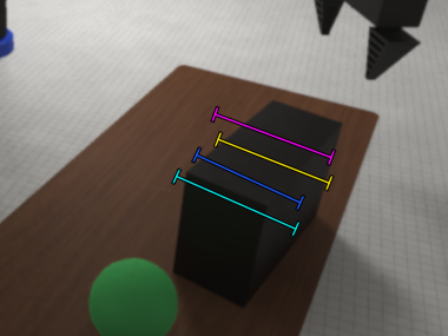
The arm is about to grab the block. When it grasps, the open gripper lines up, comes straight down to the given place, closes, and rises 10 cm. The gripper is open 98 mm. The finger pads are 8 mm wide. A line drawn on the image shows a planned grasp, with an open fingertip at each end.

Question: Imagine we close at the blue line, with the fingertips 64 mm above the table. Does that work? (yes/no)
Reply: yes
